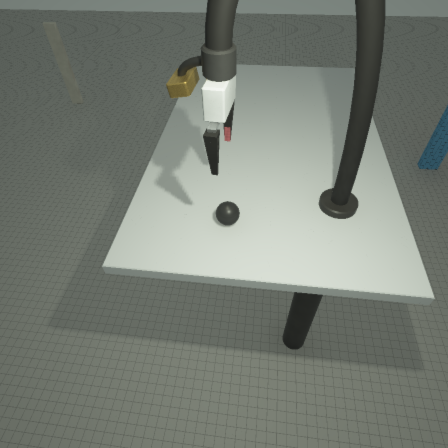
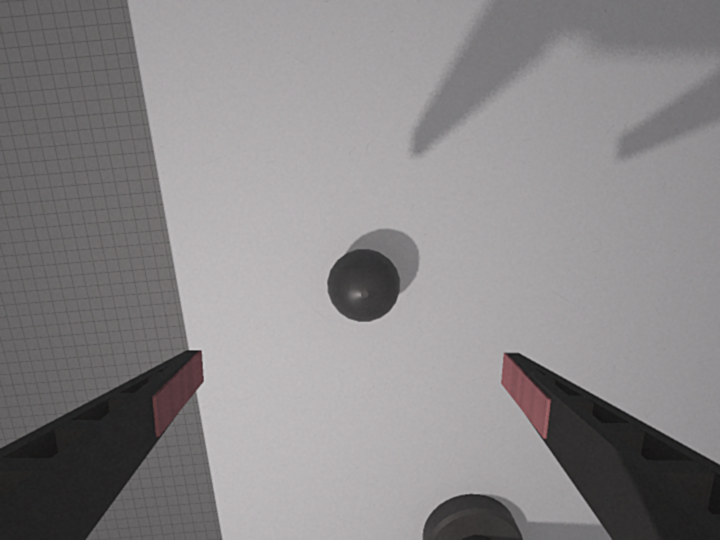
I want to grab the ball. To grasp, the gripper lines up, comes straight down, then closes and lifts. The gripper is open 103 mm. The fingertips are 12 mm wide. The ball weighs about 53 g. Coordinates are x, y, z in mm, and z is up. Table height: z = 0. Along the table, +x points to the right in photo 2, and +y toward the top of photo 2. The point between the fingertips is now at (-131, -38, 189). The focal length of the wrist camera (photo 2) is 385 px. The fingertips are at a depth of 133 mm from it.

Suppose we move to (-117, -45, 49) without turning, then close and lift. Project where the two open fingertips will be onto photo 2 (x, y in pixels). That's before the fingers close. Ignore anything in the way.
(301, 288) and (448, 290)

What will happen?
It slips out of the fingers as they lift.
